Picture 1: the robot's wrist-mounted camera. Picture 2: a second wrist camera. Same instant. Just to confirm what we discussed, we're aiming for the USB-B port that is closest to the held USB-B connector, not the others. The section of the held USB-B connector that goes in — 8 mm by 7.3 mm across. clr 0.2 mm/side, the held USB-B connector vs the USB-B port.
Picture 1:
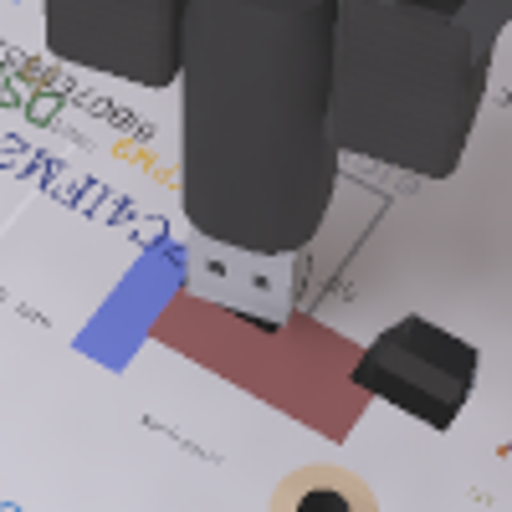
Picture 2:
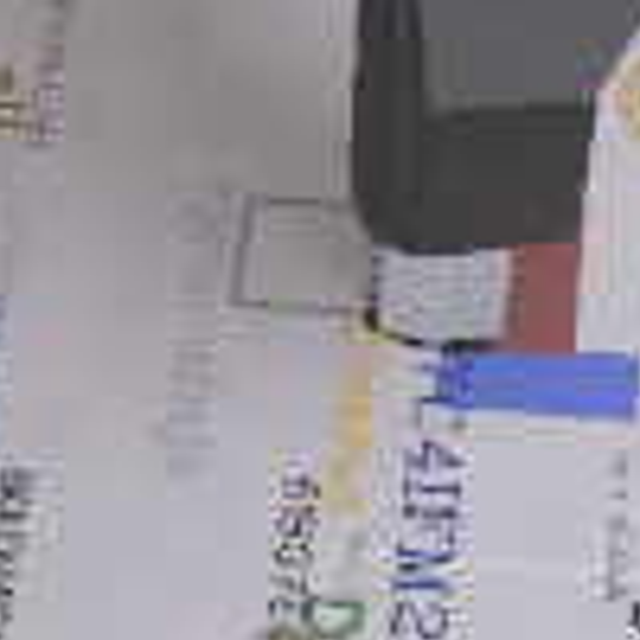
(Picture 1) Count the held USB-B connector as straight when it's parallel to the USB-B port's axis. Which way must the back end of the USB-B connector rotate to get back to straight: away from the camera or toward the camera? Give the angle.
Away from the camera, 3°
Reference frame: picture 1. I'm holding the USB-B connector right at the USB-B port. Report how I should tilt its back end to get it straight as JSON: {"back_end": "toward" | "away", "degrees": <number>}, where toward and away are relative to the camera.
{"back_end": "away", "degrees": 3}
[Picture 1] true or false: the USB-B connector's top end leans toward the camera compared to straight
true
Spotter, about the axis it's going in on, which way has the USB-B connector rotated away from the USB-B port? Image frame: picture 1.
Counterclockwise
